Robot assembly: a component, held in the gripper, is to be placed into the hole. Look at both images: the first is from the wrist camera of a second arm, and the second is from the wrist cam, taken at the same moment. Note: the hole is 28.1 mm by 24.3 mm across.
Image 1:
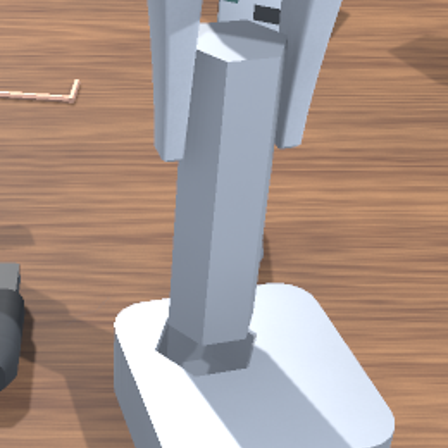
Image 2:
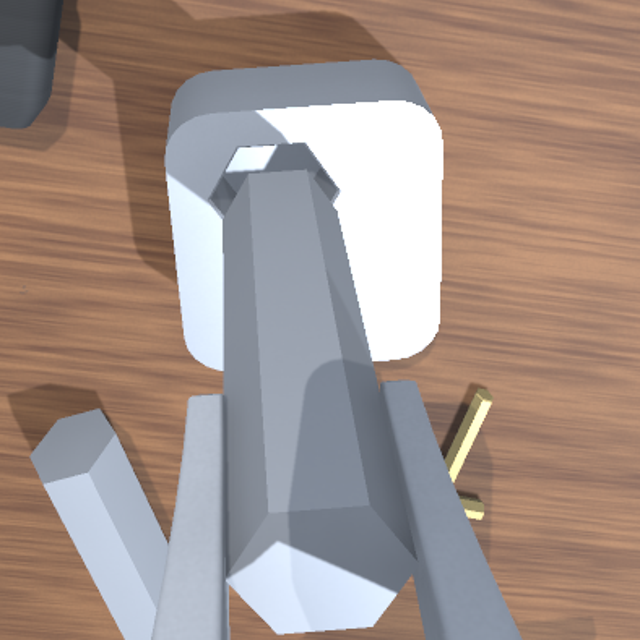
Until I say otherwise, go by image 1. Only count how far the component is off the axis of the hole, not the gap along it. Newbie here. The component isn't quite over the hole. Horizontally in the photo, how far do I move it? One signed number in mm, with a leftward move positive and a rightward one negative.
+0.6 mm
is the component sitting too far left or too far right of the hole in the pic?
too far right
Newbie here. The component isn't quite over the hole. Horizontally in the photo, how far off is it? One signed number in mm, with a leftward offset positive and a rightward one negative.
-0.6 mm
